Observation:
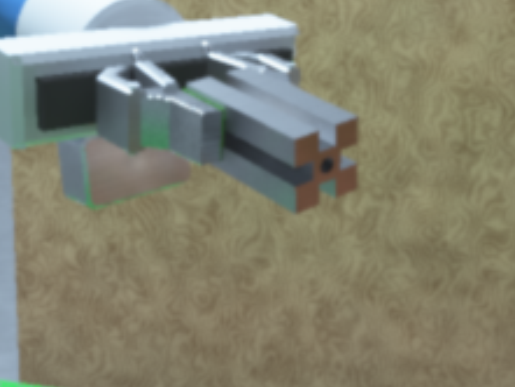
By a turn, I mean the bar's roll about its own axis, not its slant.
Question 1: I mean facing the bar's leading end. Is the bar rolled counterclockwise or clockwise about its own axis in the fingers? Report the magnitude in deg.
counterclockwise, 7 degrees

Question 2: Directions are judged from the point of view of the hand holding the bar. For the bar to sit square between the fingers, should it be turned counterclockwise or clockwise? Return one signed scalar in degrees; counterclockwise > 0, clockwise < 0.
7

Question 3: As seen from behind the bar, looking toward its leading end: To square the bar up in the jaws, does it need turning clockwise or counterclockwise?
counterclockwise

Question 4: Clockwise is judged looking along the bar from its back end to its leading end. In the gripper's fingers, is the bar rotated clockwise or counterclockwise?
clockwise
